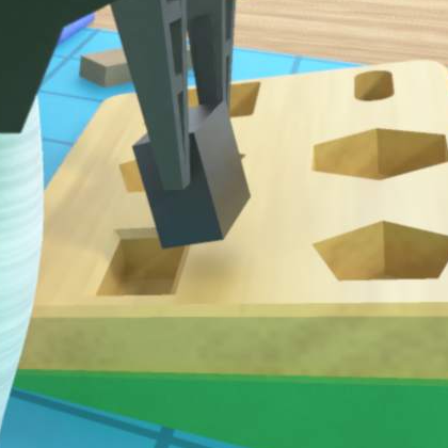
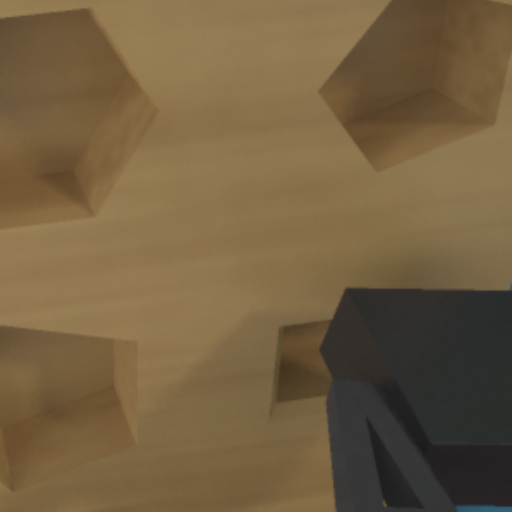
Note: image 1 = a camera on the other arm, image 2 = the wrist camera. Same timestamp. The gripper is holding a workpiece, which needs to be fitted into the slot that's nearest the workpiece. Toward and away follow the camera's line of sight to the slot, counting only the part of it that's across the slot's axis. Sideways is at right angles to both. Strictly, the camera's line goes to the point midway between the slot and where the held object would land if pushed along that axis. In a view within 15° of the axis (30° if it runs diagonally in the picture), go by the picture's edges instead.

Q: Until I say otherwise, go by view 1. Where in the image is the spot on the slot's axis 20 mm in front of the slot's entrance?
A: (130, 184)

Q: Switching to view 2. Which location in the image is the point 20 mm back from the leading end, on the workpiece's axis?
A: (499, 443)

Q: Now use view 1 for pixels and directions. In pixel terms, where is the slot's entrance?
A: (141, 259)

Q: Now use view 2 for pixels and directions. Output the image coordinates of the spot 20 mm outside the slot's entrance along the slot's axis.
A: (453, 458)

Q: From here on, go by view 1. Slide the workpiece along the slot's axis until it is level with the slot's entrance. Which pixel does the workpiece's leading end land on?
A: (212, 256)

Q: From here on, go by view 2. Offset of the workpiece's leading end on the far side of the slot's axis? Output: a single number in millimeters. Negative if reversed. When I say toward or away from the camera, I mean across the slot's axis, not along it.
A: -13.1

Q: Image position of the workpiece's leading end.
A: (422, 320)

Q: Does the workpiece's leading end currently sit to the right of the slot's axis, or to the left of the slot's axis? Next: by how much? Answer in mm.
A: Right, 9.9 mm

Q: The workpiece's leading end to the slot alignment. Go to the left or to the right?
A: Left

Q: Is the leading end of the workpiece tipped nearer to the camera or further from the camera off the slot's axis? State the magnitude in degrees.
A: Nearer, 3.5°

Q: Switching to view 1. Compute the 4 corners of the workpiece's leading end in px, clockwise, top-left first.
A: (194, 206), (251, 197), (223, 240), (162, 249)

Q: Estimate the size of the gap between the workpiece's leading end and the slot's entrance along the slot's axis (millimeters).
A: 9.0 mm

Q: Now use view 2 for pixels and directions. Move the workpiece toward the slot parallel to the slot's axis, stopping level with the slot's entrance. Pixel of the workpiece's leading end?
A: (386, 283)

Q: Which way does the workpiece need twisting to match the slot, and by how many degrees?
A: Counterclockwise, 6.0°

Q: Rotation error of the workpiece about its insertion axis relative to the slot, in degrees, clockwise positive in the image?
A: +6.0

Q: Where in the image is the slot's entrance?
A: (373, 361)

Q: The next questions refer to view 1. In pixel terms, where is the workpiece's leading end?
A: (208, 222)
